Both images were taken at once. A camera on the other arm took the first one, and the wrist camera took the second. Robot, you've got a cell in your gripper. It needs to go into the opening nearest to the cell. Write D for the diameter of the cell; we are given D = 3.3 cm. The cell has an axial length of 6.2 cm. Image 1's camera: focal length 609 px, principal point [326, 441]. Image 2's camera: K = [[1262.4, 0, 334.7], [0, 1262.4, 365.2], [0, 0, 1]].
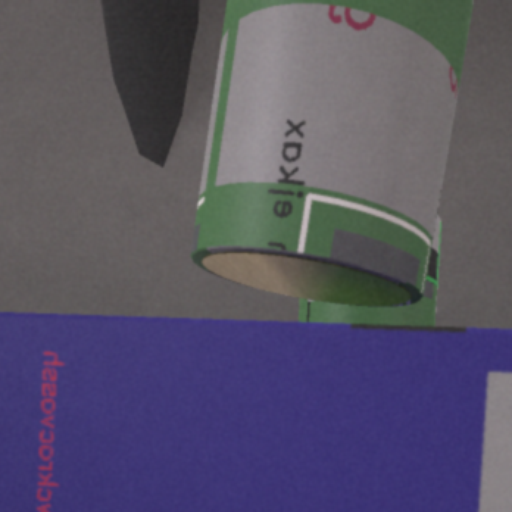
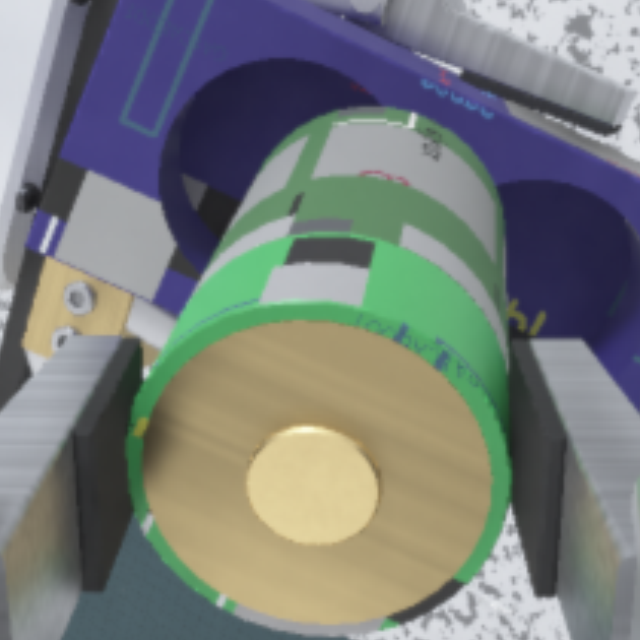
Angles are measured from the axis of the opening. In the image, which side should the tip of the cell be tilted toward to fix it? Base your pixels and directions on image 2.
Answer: Left
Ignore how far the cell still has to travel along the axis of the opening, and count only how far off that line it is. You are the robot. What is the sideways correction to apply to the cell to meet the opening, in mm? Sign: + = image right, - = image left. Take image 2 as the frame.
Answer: -12.4 mm
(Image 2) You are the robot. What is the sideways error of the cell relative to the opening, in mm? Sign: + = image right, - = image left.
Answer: +12.4 mm
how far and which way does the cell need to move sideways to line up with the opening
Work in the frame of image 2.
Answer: 12.4 mm left
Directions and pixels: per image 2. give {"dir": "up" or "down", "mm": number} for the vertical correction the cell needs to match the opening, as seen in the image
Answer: {"dir": "up", "mm": 3.0}
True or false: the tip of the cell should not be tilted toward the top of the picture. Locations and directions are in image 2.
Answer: True
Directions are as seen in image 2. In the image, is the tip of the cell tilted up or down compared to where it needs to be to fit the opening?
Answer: up
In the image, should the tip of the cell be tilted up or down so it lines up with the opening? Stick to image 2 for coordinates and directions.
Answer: down
